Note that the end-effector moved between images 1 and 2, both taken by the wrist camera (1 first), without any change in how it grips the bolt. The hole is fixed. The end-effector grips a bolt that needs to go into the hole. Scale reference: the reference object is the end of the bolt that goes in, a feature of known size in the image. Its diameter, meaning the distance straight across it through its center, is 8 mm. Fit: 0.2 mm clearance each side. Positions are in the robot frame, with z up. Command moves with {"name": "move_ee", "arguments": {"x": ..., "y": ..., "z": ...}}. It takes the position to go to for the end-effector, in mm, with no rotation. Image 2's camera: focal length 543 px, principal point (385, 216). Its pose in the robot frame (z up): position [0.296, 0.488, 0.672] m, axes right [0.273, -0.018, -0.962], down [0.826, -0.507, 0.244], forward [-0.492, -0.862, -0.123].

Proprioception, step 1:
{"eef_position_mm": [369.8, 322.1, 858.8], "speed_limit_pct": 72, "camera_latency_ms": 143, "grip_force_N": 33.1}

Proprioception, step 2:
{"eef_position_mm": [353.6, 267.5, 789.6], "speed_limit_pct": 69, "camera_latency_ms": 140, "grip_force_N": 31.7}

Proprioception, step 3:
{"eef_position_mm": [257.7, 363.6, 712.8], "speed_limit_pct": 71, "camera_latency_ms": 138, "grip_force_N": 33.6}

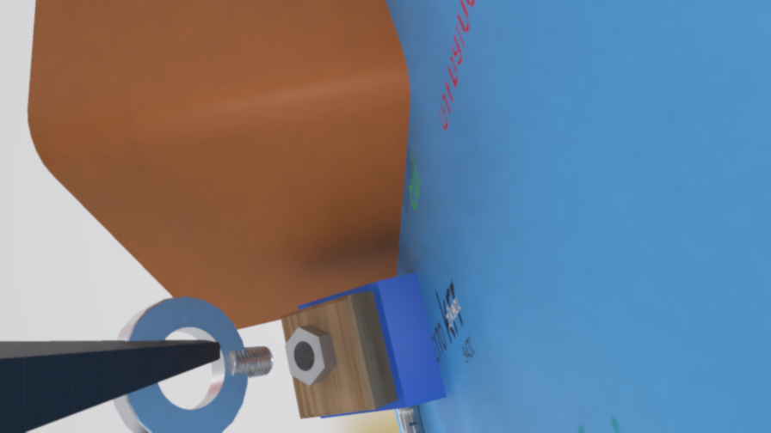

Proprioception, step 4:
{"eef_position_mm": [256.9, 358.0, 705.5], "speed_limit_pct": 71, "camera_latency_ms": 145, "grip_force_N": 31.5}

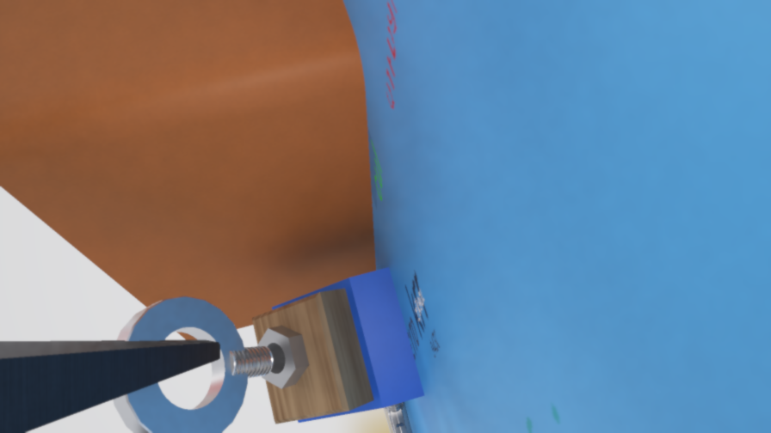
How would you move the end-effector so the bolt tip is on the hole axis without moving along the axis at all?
{"name": "move_ee", "arguments": {"x": 257.0, "y": 358.0, "z": 705.5}}
